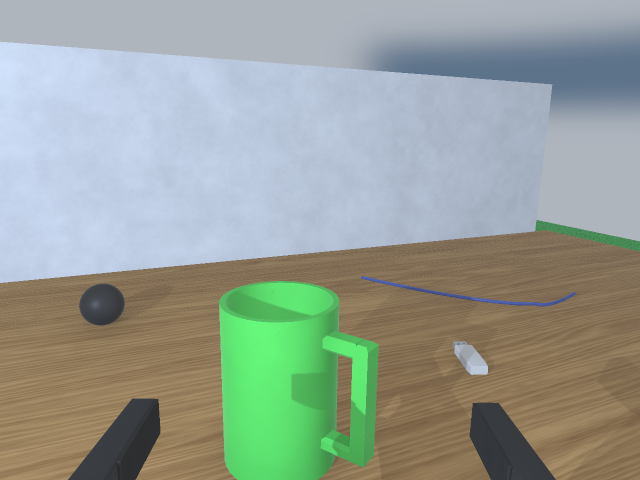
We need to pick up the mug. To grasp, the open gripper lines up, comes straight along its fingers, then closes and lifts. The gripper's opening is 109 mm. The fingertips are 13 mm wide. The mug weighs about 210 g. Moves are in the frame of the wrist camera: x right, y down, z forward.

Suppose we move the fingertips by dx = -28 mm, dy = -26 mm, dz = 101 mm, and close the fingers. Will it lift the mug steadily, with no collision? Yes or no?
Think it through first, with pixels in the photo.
Open fingertips: [171, 303] and [364, 305]
Their height above the table: 102 mm
Way in: clear.
The fingers overlap it by 24 mm from their tips.
Width at the pads: 63 mm
Once gripped, the pads press on it about 20° from head-on.
Weight: about 210 g
Center of mass: [288, 389]
The pads can hold that.
Answer: Yes

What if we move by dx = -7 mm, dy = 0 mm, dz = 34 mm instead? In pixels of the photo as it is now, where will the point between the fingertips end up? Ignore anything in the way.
[299, 388]

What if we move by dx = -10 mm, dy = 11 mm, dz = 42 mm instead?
[294, 406]

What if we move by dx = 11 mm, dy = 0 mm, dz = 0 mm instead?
[348, 417]

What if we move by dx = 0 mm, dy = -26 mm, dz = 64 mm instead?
[316, 315]

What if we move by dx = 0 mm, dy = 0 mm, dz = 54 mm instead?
[316, 373]

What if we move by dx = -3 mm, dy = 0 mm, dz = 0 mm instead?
[306, 416]

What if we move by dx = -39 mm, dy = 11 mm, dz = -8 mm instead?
[197, 460]
